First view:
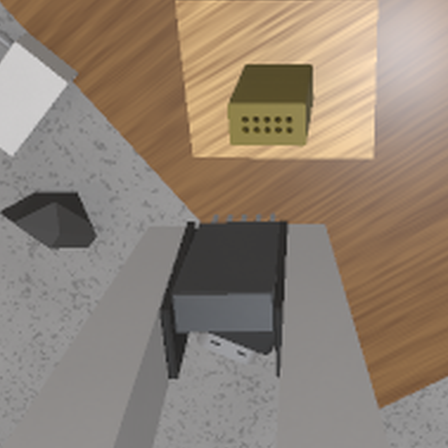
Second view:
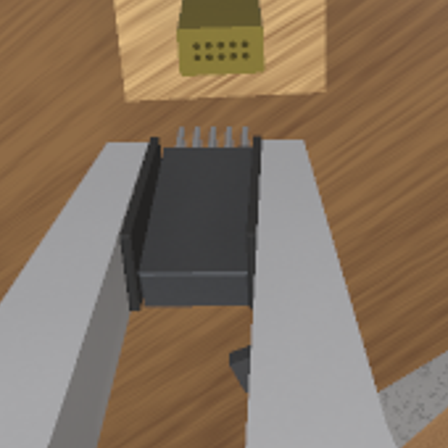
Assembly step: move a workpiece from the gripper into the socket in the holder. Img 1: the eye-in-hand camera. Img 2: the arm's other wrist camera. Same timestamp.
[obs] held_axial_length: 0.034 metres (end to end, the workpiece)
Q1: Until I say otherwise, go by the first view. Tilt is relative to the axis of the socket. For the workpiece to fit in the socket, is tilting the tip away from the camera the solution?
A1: No
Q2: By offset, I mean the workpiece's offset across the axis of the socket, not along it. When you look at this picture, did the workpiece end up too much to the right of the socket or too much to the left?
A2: right
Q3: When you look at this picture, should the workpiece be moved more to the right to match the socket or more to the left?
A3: left
